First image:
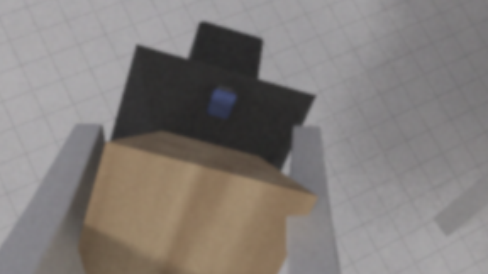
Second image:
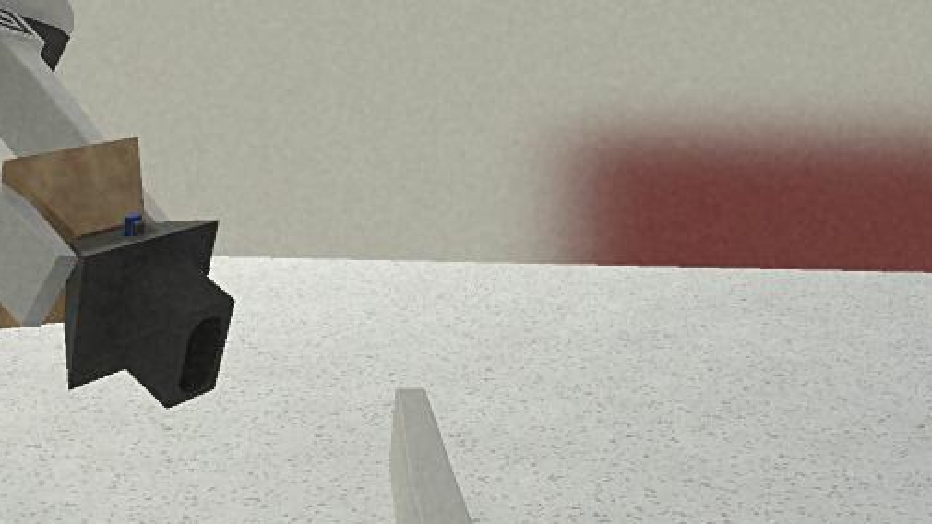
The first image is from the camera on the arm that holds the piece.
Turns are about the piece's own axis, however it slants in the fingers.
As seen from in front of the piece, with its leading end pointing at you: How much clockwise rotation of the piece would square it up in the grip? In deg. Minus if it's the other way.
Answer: 19.7
